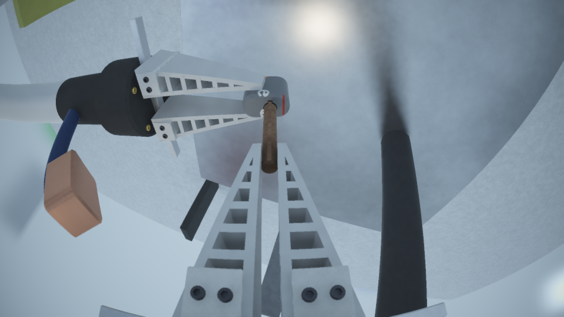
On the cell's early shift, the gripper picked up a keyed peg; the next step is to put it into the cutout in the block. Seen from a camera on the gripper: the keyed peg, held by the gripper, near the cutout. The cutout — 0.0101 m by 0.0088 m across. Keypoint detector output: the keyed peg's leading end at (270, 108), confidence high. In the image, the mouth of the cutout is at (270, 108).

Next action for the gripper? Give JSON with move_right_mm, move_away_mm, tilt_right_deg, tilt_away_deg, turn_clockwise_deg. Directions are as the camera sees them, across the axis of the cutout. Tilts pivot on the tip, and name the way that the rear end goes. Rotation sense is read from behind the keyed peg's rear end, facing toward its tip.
{"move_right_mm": 0.1, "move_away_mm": -0.2, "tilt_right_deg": 0, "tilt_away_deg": 0, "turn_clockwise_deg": 0}
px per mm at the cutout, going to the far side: 1.3
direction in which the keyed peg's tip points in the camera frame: [-0.03, -0.70, 0.71]
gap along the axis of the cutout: 0 mm
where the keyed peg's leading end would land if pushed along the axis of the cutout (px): (270, 108)
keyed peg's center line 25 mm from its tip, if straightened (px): (269, 132)
